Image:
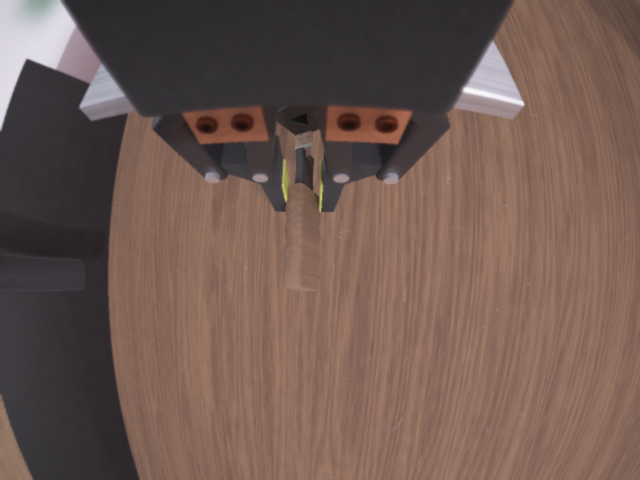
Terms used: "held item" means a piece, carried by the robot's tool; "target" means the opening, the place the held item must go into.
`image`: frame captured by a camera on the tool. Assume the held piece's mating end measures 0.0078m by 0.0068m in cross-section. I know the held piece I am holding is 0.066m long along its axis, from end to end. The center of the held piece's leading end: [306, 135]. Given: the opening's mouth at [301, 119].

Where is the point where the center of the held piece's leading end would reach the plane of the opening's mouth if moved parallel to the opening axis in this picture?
[306, 115]

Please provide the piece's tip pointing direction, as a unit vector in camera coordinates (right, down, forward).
[0.01, -0.97, 0.26]

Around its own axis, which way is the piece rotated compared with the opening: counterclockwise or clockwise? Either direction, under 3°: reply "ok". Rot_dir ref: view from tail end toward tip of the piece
clockwise

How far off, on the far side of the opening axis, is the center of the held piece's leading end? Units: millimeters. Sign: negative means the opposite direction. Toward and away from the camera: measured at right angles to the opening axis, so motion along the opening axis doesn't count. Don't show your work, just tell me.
-3.3

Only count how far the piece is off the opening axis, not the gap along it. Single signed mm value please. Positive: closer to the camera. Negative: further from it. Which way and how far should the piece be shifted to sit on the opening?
-3.3

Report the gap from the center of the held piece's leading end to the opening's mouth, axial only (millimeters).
11.5 mm

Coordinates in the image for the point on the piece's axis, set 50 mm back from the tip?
[302, 246]

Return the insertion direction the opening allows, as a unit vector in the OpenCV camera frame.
[0.01, -0.97, 0.26]
